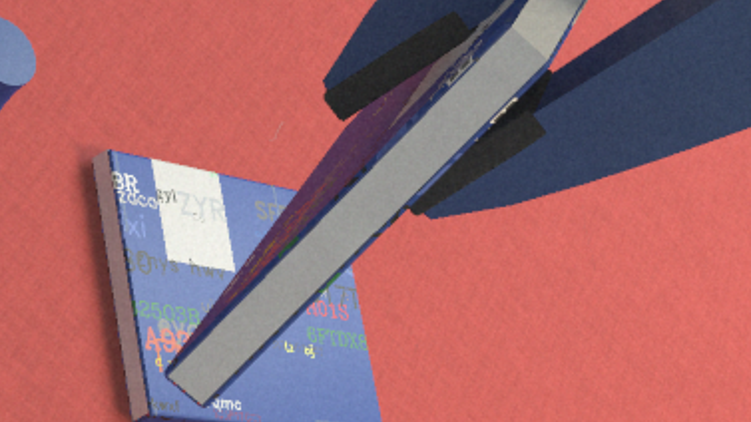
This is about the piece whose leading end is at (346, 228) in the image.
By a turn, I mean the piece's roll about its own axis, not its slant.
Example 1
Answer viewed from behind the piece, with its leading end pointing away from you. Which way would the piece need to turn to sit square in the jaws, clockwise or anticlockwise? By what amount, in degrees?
anticlockwise, 12°
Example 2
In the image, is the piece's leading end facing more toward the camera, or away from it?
toward
